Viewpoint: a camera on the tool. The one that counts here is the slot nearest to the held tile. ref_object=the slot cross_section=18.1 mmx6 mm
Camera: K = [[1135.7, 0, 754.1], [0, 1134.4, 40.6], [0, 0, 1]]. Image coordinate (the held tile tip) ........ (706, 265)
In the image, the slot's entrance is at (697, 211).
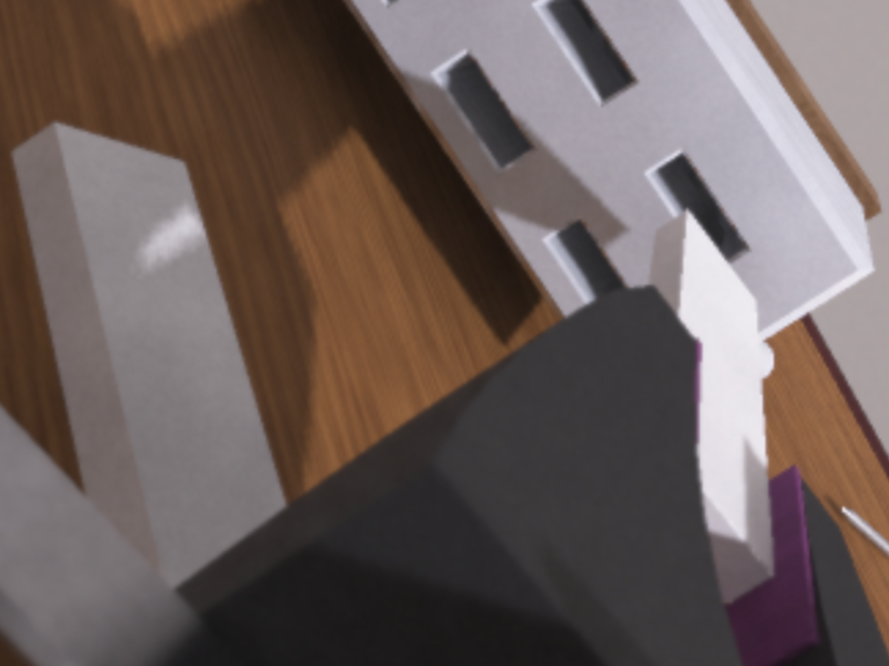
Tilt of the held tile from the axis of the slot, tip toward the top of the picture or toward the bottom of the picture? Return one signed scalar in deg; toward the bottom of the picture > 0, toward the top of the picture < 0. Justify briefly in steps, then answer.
Tip at (706, 265)
50 mm back along its center line: (700, 463)
If it were straight, that would be at (659, 393)
The difference has a component of 72.1 px toward the bottom of the picture
At about 9.32 px/mm, that's 72.1 / 9.32 = 7.7 mm
Its rear end leans asin(7.7 / 50) = 9° that way, so its tip points toward the top of the picture
Final answer: -9
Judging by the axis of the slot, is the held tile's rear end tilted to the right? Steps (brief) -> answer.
Tip at (706, 265)
50 mm back along its center line: (700, 463)
If it were straight, that would be at (659, 393)
The difference has a component of 40.0 px to the right
At about 9.53 px/mm, that's 40.0 / 9.53 = 4.2 mm
Its rear end leans asin(4.2 / 50) = 5° that way, so its tip points to the left
Final answer: yes
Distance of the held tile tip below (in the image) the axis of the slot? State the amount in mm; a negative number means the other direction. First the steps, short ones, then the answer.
Tip at (706, 265), slot at (697, 211)
Gap along the axis ≈ 9.7 mm
Pushed straight in, it lands at (712, 248)
Its miss has a component of 37.2 px toward the bottom of the picture
Scale that way ≈ 6.31 px/mm
Offset = 37.2 / 6.31 = 5.9 mm
Final answer: 5.9
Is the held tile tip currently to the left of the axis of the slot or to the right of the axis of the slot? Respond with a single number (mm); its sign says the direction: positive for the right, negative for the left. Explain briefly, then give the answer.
Tip at (706, 265), slot at (697, 211)
Gap along the axis ≈ 9.7 mm
Pushed straight in, it lands at (712, 248)
Its miss has a component of 14.5 px to the right
Scale that way ≈ 6.38 px/mm
Offset = 14.5 / 6.38 = 2.3 mm
Final answer: 2.3
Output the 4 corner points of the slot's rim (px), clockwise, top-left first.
(649, 173), (681, 152), (745, 249), (713, 269)
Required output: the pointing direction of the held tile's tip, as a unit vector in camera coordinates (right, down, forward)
[-0.03, -0.22, 0.97]
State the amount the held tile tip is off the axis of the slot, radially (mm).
6.3
